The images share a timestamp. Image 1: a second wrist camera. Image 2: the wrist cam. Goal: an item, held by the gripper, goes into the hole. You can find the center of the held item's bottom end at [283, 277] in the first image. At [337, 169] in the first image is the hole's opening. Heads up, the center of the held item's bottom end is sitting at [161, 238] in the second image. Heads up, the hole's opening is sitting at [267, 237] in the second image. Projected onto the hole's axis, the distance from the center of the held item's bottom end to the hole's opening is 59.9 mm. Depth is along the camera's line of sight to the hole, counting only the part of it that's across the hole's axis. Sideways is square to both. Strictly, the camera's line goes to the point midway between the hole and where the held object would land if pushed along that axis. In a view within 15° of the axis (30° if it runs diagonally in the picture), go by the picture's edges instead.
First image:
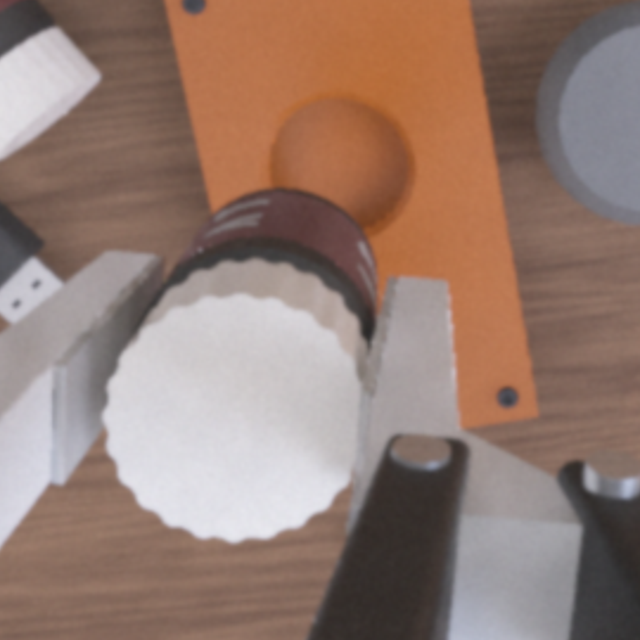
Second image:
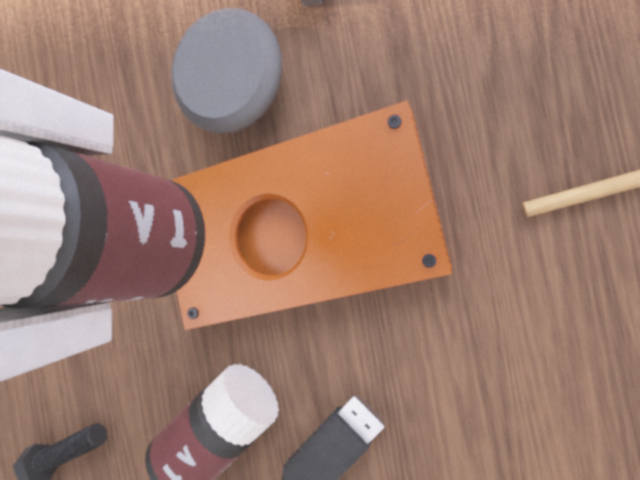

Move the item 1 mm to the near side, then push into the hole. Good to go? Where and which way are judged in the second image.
Not yet. That move goes the wrong way. Tilt the item's back end 5 deg toward the bottom of the picture and 3 deg to the near side, pivoting on its leading end. Shift the item 1 mm to the far side. Then slide it straight in.
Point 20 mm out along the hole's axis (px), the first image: [323, 195]
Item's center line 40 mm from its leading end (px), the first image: [246, 390]
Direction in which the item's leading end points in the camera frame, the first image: [-0.08, -0.15, 0.99]
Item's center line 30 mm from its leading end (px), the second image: [36, 225]
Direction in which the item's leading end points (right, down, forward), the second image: [0.36, 0.07, 0.93]
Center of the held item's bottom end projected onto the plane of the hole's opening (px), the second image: [270, 237]
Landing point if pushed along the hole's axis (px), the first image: [337, 175]
